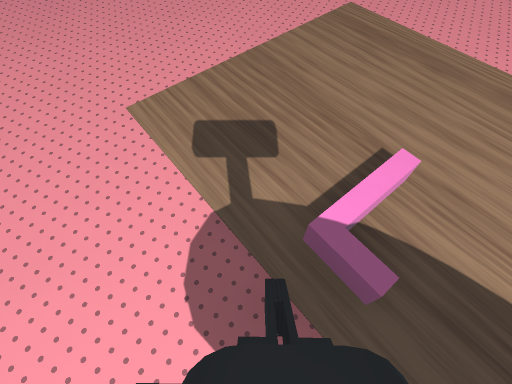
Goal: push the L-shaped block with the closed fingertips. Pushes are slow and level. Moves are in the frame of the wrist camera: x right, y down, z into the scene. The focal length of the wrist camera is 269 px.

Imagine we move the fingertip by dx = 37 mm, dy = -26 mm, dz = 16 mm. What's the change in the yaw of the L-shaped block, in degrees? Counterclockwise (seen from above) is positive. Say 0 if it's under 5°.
0
